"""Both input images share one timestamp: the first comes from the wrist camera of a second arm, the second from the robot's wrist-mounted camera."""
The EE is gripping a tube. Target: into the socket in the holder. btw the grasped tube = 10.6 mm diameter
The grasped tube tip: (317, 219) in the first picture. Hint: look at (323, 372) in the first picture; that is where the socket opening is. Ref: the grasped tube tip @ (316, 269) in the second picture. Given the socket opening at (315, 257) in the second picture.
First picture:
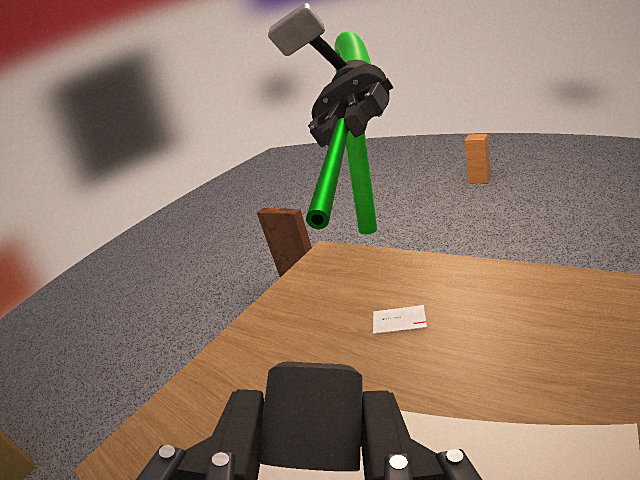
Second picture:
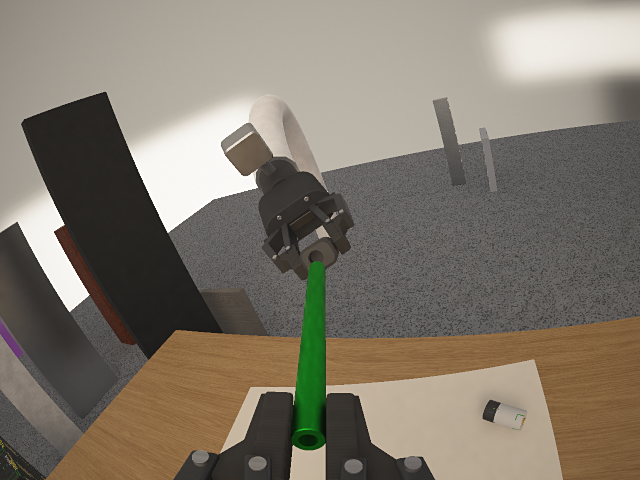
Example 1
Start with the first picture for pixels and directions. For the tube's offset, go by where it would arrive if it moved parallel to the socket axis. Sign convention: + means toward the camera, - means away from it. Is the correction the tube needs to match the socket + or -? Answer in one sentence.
The correction is +.

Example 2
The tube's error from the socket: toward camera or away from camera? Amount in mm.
Away from camera, 3.6 mm.

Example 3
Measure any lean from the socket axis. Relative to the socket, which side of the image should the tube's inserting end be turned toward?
Right

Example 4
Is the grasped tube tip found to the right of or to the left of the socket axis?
Left

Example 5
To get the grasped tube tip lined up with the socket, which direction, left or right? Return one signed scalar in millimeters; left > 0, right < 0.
-6.8

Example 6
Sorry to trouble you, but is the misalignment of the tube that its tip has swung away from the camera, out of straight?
No

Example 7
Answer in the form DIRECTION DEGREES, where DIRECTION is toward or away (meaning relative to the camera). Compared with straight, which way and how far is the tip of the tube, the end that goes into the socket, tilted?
toward 13.2
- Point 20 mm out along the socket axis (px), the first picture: (326, 319)
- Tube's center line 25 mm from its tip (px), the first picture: (324, 192)
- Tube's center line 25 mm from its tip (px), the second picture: (316, 285)
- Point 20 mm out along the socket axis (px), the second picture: (313, 260)
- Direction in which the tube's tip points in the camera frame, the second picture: [0.01, -0.30, 0.95]
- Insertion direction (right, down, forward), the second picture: [0.08, -0.07, 0.99]
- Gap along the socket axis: 70.8 mm
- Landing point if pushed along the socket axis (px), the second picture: (324, 256)
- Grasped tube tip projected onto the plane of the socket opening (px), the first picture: (302, 373)

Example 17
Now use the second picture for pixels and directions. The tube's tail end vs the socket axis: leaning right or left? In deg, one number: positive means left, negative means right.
-4.0

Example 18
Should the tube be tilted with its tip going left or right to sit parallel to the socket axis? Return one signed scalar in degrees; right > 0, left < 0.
4.0

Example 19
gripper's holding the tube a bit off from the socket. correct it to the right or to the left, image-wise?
to the left

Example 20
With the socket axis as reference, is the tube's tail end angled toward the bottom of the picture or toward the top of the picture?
Down
